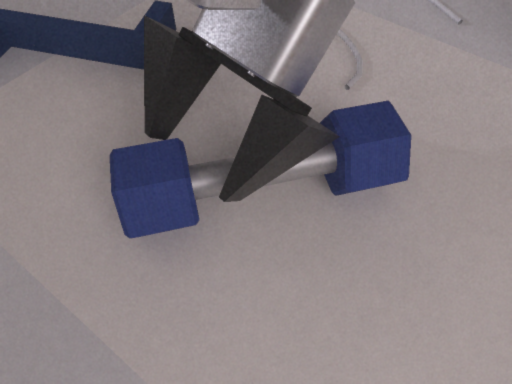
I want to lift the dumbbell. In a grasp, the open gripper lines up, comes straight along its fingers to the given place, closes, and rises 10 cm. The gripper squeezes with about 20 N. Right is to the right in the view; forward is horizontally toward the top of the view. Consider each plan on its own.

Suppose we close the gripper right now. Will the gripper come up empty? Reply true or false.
true

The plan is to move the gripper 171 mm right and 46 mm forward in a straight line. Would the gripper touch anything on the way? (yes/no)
yes
